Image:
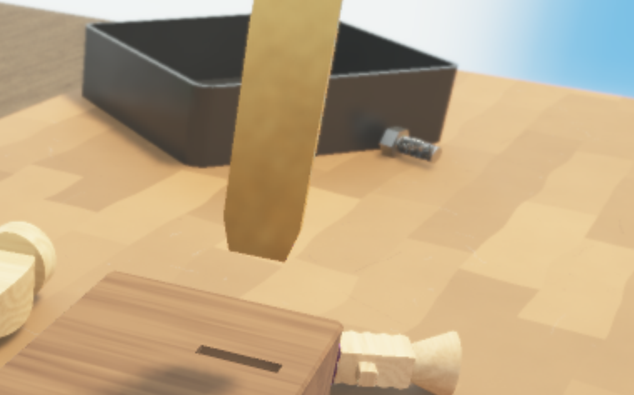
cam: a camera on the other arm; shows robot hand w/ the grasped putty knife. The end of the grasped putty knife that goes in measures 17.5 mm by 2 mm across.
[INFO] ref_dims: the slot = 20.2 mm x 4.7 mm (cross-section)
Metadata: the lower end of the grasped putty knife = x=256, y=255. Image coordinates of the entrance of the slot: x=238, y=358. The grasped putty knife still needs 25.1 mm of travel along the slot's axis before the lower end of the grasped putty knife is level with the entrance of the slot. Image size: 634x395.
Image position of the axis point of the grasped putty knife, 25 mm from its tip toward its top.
x=274, y=146
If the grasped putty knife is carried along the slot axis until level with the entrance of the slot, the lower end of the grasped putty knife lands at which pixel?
x=241, y=354
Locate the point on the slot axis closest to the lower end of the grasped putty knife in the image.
x=254, y=259
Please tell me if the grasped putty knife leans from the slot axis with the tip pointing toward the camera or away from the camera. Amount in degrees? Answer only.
0°
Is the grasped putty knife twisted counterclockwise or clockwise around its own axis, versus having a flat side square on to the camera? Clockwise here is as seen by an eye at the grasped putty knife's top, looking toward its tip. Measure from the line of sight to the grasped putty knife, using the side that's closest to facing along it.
Clockwise
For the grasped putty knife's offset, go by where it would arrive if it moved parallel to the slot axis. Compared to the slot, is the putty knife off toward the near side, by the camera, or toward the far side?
Toward the far side, 2.3 mm.
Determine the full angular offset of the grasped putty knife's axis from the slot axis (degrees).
0
